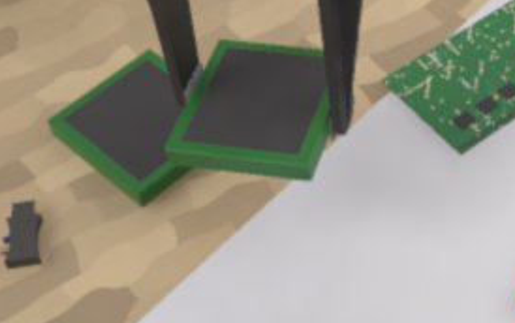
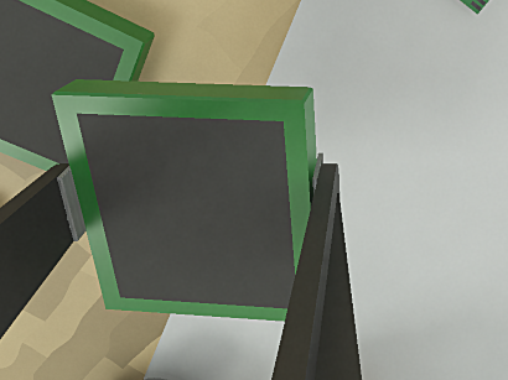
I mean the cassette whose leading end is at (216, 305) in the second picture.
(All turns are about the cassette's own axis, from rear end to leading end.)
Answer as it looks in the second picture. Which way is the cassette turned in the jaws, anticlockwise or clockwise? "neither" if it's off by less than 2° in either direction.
Clockwise
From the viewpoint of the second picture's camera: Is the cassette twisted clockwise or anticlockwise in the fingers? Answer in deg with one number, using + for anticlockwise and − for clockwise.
-6
